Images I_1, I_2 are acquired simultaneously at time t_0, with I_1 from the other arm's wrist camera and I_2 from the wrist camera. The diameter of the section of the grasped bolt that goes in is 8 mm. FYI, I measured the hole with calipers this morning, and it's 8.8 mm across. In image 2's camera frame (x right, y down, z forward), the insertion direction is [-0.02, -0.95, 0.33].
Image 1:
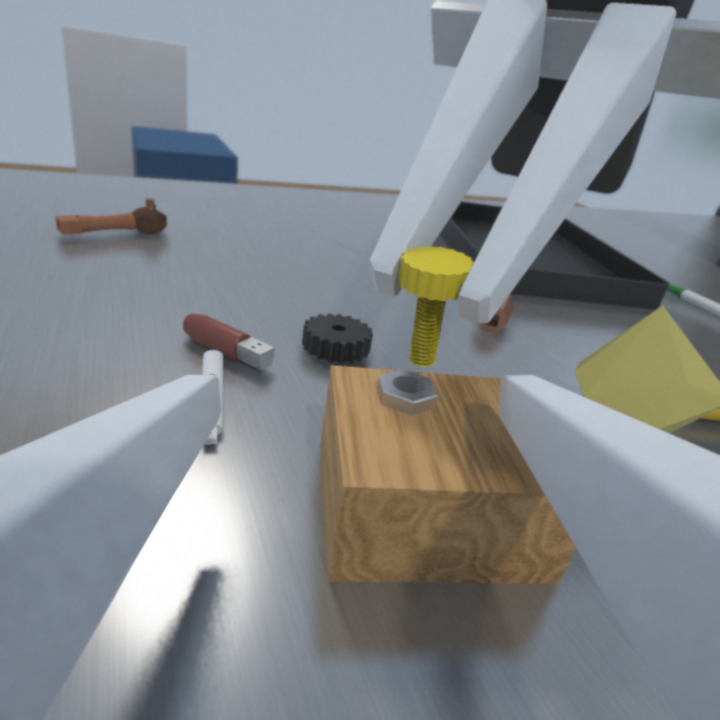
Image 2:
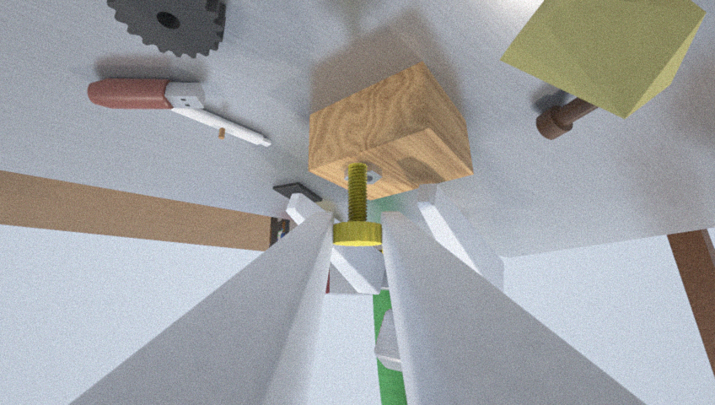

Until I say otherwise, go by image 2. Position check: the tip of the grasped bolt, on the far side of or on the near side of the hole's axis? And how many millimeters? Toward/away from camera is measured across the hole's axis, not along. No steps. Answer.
Near side, 14.8 mm

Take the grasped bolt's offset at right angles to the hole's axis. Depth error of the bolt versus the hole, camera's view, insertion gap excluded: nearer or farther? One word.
nearer

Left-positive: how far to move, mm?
-2.2 mm

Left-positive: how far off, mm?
2.2 mm

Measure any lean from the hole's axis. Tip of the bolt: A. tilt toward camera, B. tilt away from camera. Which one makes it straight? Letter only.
B

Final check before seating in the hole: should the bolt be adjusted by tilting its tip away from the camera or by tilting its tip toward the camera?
It should be adjusted by tilting its tip 6° away from the camera.
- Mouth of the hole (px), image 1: (408, 384)
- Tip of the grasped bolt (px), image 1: (421, 360)
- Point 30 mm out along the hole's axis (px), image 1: (431, 280)
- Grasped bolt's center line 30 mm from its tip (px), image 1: (437, 264)
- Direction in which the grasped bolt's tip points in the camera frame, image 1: [-0.07, 0.84, 0.54]
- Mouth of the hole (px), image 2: (363, 178)
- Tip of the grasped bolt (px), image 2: (357, 165)
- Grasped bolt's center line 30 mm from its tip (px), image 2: (357, 240)
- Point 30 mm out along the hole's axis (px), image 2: (365, 245)
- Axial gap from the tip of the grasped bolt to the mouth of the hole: 0.5 mm
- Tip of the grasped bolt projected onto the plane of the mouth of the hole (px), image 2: (357, 164)
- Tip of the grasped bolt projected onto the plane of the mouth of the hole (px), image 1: (421, 361)
